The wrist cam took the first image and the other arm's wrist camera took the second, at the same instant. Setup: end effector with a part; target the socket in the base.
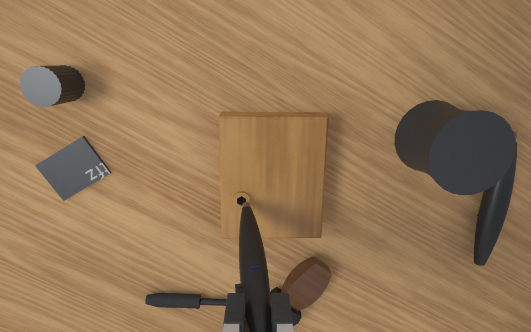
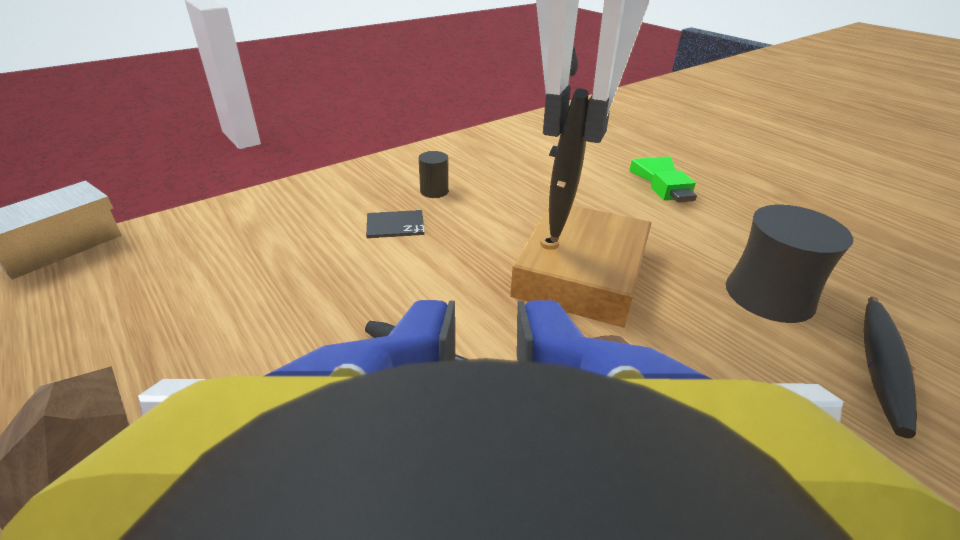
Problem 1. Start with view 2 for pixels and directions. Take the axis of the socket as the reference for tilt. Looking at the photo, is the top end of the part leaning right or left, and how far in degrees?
Right, 2°
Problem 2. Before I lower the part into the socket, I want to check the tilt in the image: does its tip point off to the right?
No
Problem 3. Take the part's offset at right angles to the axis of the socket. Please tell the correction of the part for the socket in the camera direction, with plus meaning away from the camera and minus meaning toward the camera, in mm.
+1 mm
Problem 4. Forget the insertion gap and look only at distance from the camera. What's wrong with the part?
Too close to the camera.
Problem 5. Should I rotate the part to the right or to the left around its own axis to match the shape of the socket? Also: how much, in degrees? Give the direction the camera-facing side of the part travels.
Hard to tell from this view: probably between 13 degrees left and 17 degrees right. I'd look again from closer, or from another side.
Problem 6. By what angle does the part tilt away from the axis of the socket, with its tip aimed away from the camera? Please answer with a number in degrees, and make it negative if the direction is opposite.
17
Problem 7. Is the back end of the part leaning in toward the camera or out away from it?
toward
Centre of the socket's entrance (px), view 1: (241, 200)
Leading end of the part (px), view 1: (245, 203)
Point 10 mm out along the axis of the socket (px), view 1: (240, 208)
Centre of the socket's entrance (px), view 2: (550, 240)
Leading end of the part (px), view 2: (554, 240)
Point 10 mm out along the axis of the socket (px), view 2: (552, 222)
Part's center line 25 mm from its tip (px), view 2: (561, 203)
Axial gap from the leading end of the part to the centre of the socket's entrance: 1 mm
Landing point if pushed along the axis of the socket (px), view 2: (554, 242)
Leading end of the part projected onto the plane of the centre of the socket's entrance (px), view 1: (245, 202)
